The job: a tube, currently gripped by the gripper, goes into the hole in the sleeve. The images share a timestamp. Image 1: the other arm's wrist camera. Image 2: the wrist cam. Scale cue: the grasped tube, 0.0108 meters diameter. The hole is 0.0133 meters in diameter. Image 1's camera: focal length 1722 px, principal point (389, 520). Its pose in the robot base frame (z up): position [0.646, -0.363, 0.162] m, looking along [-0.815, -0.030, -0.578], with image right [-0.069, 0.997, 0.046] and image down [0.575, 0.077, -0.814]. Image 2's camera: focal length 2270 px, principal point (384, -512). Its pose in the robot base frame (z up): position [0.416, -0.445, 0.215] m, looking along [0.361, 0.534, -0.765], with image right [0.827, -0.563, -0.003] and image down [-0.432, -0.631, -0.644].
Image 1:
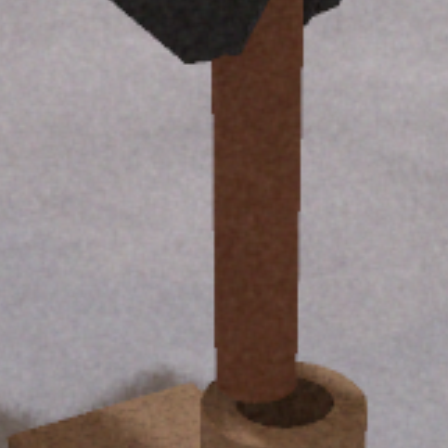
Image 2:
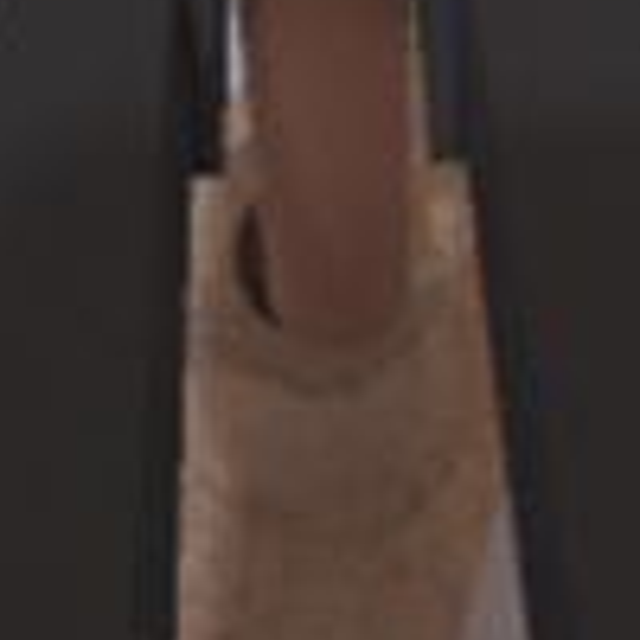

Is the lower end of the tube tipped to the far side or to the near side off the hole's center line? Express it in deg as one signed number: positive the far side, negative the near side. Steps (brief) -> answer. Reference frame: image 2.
Lower end at (339, 281)
30 mm back along its center line: (328, 110)
If it were straight, that would be at (330, 110)
The difference has a component of 0.1 px to the near side
At about 14.21 px/mm, that's 0.1 / 14.21 = 0.0 mm
Its tail end leans asin(0.0 / 30) = 0° that way
Final answer: 0
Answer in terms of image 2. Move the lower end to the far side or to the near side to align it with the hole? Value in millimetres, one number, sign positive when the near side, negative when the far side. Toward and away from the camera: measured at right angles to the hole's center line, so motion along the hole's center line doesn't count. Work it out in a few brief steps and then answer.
Image 2: lower end at (339, 281), hole at (316, 250)
Image 1: lower end at (255, 381), hole at (284, 401)
Let g be the gap along the axis, d the offset away from image 2's camera, and s the offset to the right in image 2
s ≈ 1.6 mm
In image 2 it looks -2.4 mm out along the axis: 0.37 g + 0.93 d - 0.01 s = -2.4
In image 1 it looks 2.6 mm out along the axis: 0.85 g - 0.31 d - 0.42 s = 2.6
Solving: g = 2.5 mm, d = -3.6 mm
Final answer: -3.6
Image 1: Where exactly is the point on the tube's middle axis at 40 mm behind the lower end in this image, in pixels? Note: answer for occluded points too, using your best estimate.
(257, 93)
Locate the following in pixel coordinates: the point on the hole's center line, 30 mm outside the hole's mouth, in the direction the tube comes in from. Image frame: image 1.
(286, 194)
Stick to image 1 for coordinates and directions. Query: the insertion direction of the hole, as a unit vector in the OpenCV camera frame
[-0.05, 0.81, 0.58]
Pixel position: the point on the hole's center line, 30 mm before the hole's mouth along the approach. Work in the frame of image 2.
(305, 79)
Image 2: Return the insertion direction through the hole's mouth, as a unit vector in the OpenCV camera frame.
[0.00, 0.64, 0.76]
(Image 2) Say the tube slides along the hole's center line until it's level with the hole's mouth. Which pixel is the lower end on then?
(339, 293)
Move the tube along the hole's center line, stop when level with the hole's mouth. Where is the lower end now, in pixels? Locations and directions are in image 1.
(255, 397)
